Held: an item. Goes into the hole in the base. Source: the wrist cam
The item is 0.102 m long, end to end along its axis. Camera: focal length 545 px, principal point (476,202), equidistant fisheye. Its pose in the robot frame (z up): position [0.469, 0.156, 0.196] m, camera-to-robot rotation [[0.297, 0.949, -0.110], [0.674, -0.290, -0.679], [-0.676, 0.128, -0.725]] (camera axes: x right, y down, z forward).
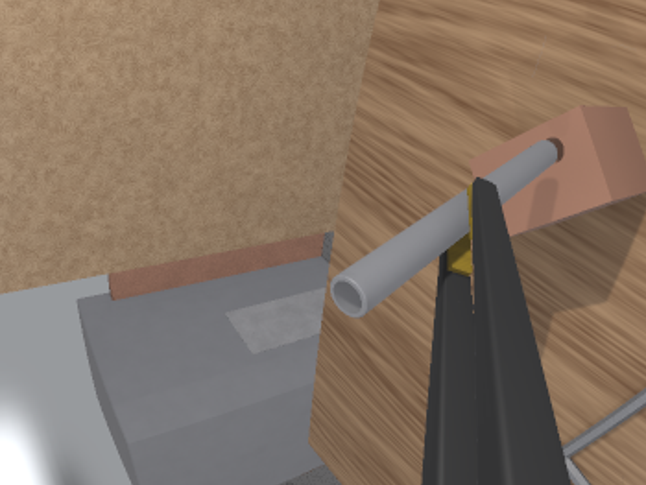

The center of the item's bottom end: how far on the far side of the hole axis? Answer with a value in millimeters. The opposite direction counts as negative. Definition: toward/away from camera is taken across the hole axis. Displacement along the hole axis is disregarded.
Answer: -3.1
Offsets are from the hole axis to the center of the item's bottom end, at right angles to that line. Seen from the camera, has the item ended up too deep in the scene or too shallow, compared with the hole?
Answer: Too shallow
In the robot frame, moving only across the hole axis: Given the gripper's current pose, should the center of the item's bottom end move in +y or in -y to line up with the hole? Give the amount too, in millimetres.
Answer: 2.8 mm -y
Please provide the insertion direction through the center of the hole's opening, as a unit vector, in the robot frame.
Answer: [0.00, 0.00, -1.00]
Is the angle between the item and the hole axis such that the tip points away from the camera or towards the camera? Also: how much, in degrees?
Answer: 13° away
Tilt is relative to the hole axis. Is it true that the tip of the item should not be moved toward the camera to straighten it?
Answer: No
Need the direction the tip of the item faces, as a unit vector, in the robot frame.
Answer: [-0.27, -0.14, -0.95]
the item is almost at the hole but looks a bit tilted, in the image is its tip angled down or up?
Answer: its tip is angled up.
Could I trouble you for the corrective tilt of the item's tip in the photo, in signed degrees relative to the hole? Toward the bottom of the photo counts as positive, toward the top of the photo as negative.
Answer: +13°
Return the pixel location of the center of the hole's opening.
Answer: (552,150)
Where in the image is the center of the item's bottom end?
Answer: (545,153)
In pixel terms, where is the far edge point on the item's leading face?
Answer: (532,155)
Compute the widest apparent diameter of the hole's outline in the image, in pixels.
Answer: 27
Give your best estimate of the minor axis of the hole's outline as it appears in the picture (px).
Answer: 22
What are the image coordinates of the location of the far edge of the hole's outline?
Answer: (542,151)
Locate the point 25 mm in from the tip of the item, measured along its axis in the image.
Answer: (515,175)
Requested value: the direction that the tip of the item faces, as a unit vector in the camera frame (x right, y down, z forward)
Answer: [0.47, -0.34, 0.82]
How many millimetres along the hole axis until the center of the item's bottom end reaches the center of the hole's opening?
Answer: 9.4 mm
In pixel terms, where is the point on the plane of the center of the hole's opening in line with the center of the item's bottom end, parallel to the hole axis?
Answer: (560,151)
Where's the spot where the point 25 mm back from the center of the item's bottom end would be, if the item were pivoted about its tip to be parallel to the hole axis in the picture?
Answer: (497,157)
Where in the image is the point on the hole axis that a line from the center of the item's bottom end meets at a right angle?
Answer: (537,151)
